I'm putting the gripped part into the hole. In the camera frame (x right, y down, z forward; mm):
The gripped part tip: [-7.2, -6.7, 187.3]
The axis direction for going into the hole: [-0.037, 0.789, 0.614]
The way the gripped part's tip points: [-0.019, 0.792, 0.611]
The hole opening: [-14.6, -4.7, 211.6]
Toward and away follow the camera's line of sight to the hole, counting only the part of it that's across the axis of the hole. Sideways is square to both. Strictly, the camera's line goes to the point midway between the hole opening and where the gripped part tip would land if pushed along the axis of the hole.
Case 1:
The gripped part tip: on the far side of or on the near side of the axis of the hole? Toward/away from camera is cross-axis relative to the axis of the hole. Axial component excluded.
near side

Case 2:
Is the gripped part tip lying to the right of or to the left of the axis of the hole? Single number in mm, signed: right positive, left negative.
6.0

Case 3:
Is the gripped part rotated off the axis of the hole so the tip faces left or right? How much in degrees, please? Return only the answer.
1.0° right
